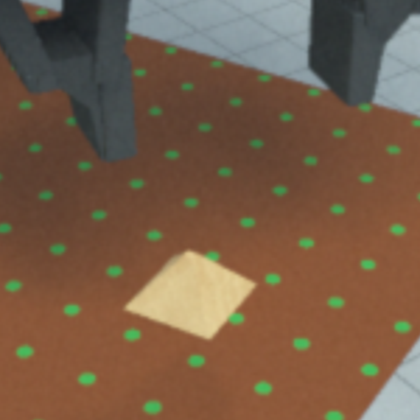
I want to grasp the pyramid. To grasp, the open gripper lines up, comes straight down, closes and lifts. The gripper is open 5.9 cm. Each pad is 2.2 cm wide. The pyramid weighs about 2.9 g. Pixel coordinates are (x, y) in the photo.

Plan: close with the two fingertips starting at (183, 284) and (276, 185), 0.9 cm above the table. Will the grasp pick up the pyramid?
No.
